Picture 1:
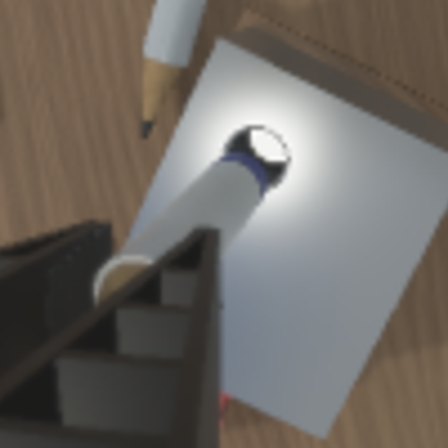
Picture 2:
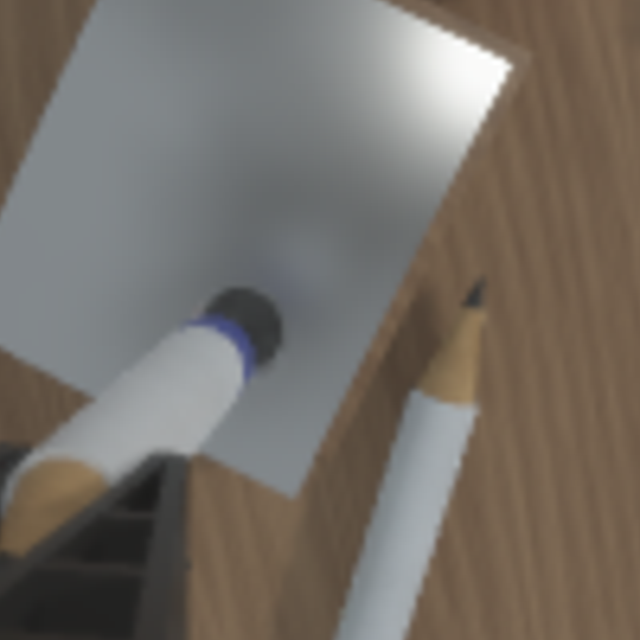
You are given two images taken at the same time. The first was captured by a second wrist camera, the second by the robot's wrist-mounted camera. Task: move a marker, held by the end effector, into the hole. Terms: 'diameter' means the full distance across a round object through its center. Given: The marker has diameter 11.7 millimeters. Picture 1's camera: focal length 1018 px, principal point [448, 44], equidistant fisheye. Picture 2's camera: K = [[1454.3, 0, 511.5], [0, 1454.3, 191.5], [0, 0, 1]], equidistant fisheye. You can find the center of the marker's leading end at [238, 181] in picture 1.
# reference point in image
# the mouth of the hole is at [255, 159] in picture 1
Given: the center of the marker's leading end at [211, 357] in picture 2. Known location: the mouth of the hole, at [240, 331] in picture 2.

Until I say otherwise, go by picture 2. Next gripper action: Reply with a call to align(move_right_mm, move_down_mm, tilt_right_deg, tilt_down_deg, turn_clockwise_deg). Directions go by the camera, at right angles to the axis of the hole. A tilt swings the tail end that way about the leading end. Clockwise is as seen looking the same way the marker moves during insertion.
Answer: align(0.3, 0.2, 0, 0, 0)
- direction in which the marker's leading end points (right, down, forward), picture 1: [-0.01, -0.09, 1.00]
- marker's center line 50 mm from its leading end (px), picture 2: [115, 459]
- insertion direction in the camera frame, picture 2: [-0.01, -0.09, 1.00]
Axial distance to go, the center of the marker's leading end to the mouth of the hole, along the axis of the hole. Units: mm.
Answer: Hard to tell at this size: probably 9 to 32 mm. A closer look would settle it.
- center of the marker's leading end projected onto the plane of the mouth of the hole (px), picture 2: [238, 329]
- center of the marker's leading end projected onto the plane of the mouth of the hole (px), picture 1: [256, 160]
